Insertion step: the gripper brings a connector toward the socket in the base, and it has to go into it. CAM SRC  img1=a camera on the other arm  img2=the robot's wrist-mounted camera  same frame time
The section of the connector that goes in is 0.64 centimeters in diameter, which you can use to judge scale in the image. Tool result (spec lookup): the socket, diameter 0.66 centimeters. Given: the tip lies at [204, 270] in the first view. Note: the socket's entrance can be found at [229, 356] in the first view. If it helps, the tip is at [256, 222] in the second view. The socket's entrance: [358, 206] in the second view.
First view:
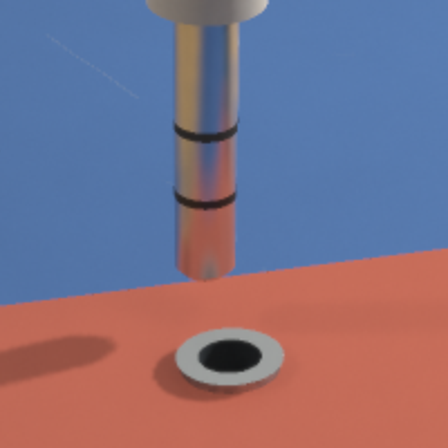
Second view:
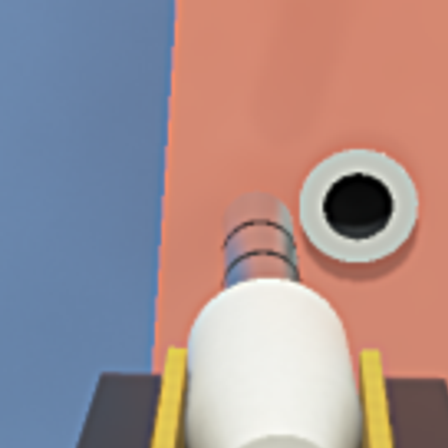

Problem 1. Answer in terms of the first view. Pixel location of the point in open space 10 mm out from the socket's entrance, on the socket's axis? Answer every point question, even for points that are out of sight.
[227, 270]
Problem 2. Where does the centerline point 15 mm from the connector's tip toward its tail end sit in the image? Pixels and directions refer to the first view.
[205, 141]
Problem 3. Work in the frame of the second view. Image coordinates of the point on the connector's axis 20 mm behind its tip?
[263, 303]
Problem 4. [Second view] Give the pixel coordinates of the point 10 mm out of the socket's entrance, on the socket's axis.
[363, 245]
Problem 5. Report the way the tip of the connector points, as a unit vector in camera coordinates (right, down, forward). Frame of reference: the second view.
[-0.04, -0.31, 0.95]
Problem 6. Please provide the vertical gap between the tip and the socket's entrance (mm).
5
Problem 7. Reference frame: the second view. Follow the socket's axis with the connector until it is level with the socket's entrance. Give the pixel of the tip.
[257, 203]
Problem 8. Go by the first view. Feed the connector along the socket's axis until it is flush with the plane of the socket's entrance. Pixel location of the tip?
[206, 311]
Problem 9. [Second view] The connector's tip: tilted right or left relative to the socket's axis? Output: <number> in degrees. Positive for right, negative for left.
-3
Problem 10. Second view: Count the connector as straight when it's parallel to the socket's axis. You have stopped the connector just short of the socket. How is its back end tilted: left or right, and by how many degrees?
Right, 3°
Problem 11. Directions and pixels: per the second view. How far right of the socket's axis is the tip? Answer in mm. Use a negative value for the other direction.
-9
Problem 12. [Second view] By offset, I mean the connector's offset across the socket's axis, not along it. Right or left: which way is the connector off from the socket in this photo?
It's off to the left.
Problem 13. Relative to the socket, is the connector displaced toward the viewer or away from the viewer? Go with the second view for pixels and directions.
Toward the viewer
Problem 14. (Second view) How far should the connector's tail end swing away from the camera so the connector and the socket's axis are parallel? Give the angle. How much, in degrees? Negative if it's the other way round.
1
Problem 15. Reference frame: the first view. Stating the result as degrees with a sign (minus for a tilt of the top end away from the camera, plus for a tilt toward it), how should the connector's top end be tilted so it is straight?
-2°
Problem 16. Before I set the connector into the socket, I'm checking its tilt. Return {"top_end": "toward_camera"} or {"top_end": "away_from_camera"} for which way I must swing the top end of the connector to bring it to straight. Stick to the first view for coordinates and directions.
{"top_end": "away_from_camera"}
